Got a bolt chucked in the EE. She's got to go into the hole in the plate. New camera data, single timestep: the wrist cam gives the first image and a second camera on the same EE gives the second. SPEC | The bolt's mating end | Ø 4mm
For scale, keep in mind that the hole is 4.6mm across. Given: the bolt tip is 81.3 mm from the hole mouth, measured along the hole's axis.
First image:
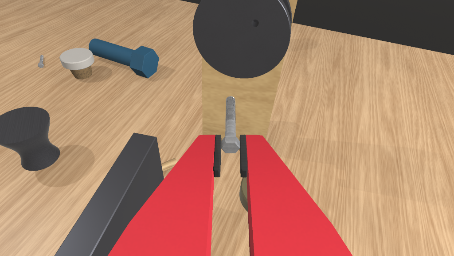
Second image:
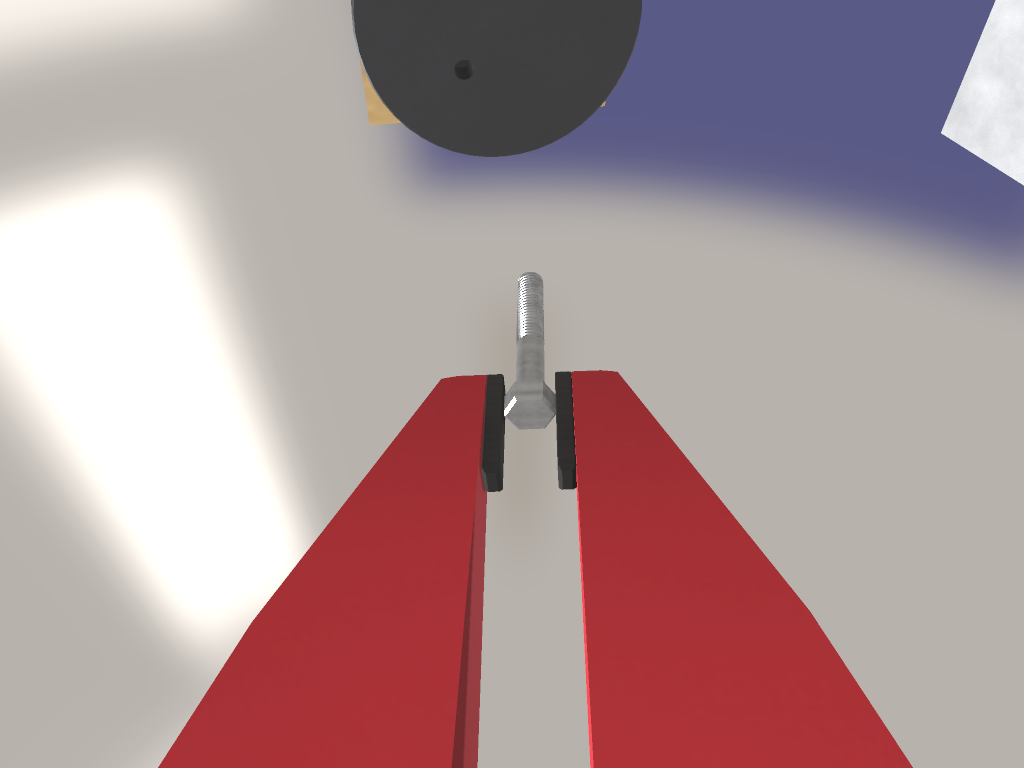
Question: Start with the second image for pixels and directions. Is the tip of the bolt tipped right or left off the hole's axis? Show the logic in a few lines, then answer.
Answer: Tip at (530, 281)
20 mm back along its center line: (530, 372)
If it were straight, that would be at (557, 369)
The difference has a component of 26.9 px left
At about 7.39 px/mm, that's 26.9 / 7.39 = 3.6 mm
Its tail end leans asin(3.6 / 20) = 10° that way, so its tip points right
Answer: right
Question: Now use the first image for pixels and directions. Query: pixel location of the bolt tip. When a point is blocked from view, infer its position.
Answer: (230, 99)
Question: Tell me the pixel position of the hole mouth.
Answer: (255, 23)
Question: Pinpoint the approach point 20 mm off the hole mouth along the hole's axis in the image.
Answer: (250, 36)
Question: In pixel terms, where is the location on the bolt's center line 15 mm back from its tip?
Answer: (230, 123)
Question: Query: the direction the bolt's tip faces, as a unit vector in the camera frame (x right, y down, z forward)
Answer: [0.01, -0.70, 0.71]
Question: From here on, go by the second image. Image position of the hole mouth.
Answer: (464, 69)
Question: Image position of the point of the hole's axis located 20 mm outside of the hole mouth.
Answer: (475, 107)
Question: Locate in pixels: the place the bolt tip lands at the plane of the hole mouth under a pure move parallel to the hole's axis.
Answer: (465, 69)
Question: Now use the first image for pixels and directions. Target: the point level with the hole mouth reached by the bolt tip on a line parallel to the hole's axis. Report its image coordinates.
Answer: (254, 23)
